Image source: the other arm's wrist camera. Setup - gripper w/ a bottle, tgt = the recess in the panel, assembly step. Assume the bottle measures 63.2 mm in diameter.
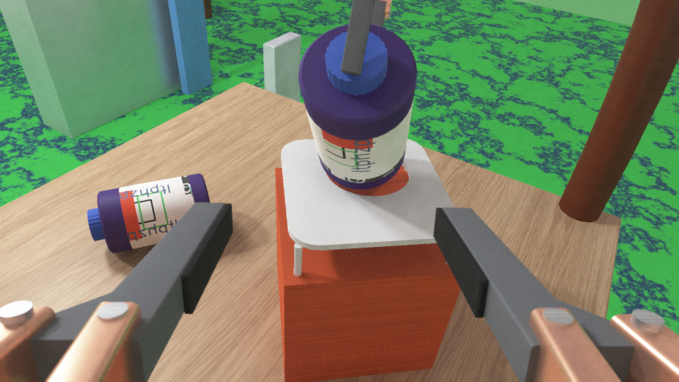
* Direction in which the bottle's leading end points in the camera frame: [0.07, 0.34, 0.94]
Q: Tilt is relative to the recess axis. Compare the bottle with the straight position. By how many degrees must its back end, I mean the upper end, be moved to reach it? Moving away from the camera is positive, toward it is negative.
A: +32°
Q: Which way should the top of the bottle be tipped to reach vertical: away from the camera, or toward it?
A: away
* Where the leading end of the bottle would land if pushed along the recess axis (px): (359, 169)
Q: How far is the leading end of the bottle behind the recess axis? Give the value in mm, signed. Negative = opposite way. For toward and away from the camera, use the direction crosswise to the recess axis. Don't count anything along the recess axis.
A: -1.7
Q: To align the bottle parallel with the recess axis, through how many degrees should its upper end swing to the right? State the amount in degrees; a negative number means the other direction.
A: 4
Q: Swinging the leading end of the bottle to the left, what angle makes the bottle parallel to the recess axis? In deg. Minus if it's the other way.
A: 4
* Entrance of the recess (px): (367, 169)
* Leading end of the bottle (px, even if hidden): (361, 150)
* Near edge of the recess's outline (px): (364, 195)
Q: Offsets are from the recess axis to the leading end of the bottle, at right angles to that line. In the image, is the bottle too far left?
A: Yes
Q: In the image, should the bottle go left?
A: No
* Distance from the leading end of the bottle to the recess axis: 6.3 mm
